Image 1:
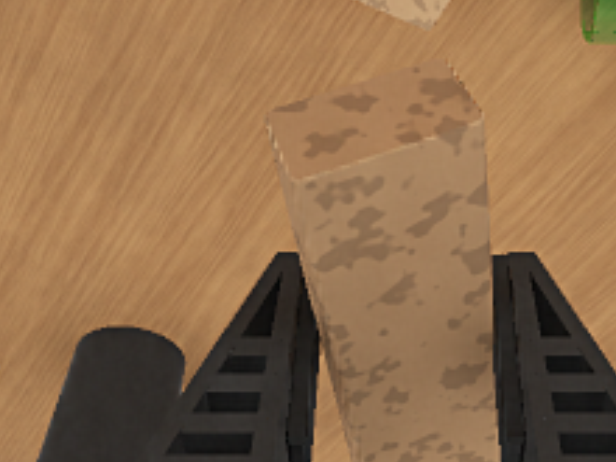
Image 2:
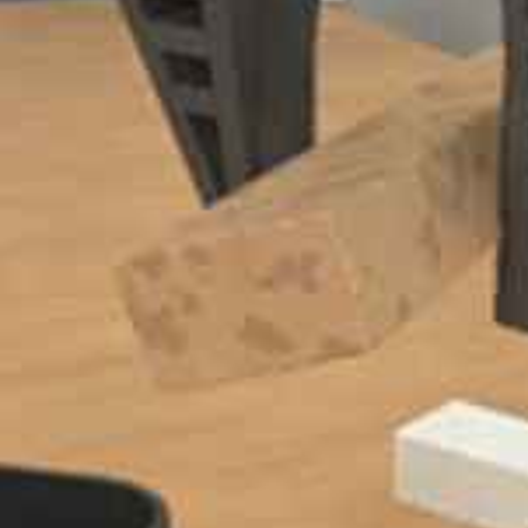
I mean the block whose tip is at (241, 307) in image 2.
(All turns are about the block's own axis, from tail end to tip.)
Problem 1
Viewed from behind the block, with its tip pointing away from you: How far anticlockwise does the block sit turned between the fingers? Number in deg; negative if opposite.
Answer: -21
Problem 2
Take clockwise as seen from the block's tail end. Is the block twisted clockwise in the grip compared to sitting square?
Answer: Yes
